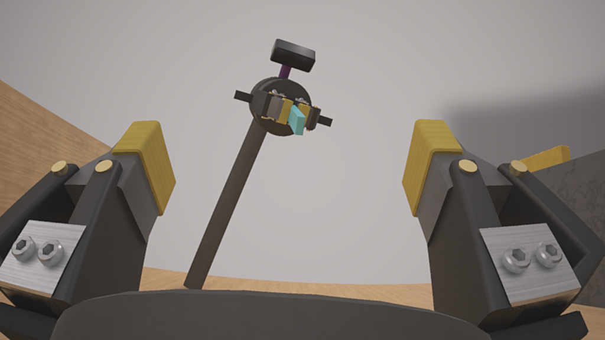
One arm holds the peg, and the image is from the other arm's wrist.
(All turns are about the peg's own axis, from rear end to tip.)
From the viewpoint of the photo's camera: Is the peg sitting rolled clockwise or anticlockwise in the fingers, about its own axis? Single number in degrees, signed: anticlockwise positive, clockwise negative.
11

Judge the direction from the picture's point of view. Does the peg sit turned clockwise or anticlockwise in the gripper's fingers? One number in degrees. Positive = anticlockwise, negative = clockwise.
11
